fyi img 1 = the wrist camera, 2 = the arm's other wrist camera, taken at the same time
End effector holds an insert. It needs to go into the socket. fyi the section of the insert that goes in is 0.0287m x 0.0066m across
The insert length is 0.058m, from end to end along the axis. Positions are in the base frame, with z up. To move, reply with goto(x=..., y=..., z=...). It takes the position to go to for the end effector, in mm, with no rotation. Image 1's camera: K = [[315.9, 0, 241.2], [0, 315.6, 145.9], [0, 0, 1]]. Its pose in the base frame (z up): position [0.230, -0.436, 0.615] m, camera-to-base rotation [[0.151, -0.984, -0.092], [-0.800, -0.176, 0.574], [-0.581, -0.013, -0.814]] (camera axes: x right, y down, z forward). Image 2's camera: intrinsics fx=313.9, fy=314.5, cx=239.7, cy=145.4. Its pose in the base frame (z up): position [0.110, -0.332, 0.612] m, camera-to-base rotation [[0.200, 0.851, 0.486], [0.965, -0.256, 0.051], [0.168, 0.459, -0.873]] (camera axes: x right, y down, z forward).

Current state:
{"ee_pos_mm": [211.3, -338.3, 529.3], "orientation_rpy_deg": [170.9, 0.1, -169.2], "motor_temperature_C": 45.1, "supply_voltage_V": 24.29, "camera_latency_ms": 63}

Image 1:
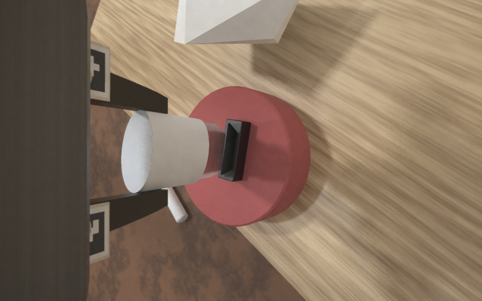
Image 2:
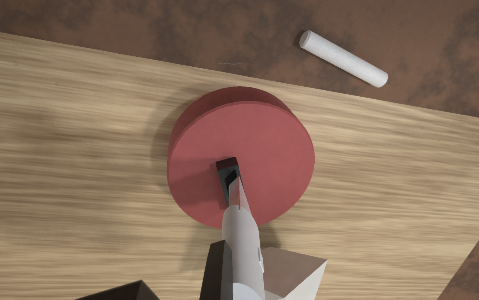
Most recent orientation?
[170.9, 0.1, -169.2]

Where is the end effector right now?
[211.3, -338.3, 529.3]

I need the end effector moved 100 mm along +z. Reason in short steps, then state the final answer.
Now at [211.3, -338.3, 529.3]
Move by [0.0, 0.0, 100.0]
x: 211.3 + 0.0 = 211.3
y: -338.3 + 0.0 = -338.3
z: 529.3 + 100.0 = 629.3
Answer: goto(x=211.3, y=-338.3, z=629.3)
